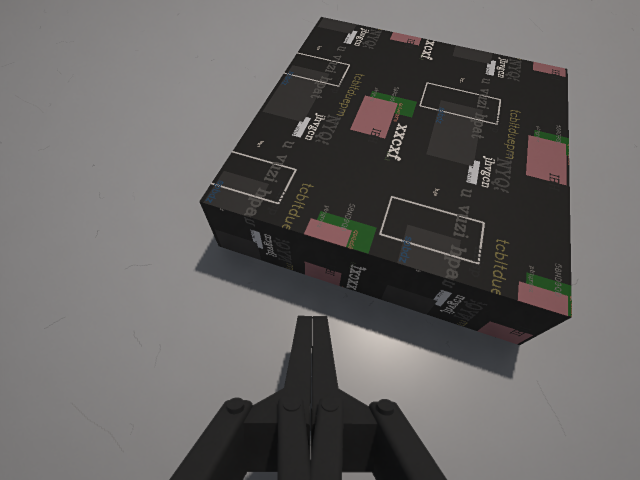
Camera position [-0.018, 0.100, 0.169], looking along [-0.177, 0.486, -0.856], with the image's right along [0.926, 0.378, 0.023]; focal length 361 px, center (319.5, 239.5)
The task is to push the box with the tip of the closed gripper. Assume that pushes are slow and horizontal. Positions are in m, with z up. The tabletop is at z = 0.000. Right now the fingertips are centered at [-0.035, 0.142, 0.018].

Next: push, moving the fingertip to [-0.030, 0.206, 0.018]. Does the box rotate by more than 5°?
No.

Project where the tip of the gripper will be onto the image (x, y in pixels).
[370, 221]

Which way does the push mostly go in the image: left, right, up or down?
up

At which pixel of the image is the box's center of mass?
[403, 152]
